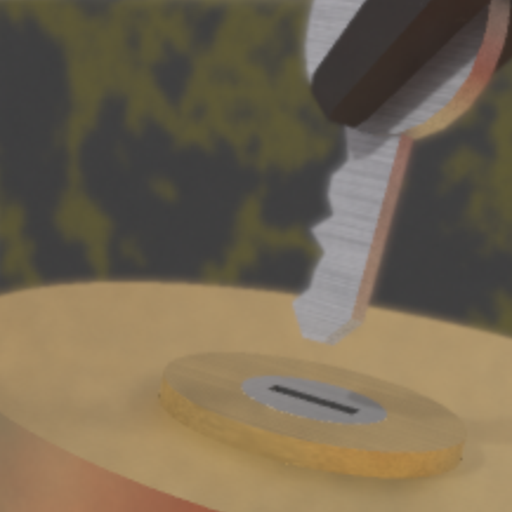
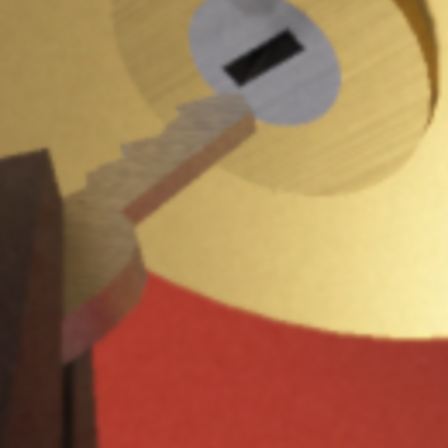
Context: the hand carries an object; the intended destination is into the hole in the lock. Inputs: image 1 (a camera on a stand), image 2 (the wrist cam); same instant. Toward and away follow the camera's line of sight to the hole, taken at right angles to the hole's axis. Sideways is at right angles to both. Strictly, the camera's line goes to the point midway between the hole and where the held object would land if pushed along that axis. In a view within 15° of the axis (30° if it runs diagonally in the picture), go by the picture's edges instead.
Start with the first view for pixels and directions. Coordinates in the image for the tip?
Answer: (318, 341)
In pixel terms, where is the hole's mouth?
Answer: (313, 400)
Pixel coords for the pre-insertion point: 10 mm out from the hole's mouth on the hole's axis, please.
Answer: (332, 304)
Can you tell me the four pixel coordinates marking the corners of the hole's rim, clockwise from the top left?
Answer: (266, 389), (276, 385), (361, 410), (352, 415)
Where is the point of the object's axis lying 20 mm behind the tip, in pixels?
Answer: (371, 146)
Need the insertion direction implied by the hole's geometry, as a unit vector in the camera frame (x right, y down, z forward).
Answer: [-0.14, 0.97, 0.20]
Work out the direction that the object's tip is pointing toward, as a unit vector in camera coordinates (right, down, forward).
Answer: [-0.26, 0.96, 0.00]
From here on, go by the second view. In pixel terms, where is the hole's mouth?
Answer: (263, 58)
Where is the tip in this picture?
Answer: (233, 103)
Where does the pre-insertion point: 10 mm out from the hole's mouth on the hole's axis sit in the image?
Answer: (216, 127)
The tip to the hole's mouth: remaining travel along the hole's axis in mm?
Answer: 6.0 mm
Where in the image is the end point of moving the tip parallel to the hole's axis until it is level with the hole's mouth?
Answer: (260, 63)
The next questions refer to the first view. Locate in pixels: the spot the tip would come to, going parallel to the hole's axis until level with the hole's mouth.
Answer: (306, 398)
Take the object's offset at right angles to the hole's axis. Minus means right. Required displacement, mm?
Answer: -0.7 mm
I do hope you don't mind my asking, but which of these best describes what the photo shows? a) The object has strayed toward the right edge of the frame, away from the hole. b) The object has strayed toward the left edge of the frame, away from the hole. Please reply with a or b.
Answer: b
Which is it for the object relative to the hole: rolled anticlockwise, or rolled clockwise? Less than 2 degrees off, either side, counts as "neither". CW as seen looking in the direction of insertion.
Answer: clockwise
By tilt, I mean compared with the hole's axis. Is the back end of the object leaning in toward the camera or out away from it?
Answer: away
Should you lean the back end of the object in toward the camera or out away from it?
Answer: toward
